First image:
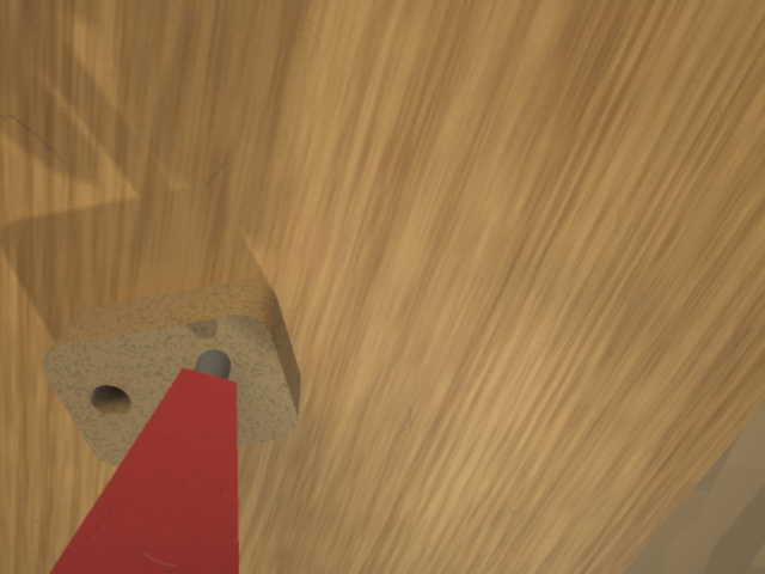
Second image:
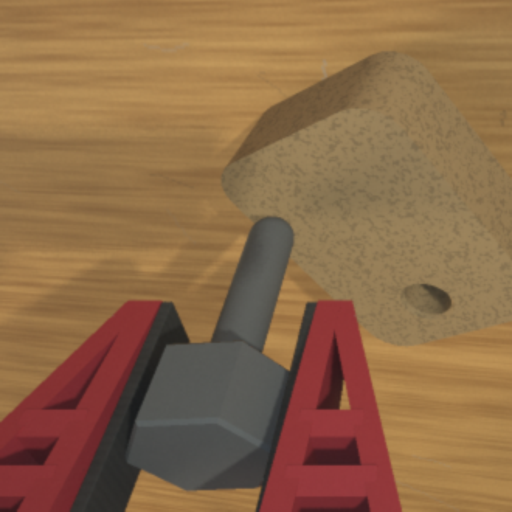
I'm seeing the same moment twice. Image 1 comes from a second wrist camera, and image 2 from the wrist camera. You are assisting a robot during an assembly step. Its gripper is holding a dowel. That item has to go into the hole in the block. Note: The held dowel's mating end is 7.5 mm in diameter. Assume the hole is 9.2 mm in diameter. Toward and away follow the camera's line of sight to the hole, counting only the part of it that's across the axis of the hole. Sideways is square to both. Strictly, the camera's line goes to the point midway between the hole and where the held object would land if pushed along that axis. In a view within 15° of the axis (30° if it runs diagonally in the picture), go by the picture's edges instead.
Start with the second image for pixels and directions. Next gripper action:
Swing the dowel's back end 9.3° left and 3.8° away from the camera, pivoting on its leading end. Move the dowel 30.4 mm right and 9.6 mm away from the camera. Then slide it straight in.
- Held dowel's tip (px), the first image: (217, 354)
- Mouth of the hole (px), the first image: (108, 401)
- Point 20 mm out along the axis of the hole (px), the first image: (74, 467)
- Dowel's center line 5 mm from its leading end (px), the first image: (211, 371)
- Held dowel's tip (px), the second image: (276, 222)
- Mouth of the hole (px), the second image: (427, 302)
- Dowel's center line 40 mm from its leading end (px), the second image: (203, 449)
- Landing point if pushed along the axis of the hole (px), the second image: (283, 210)
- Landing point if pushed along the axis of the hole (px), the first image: (219, 346)
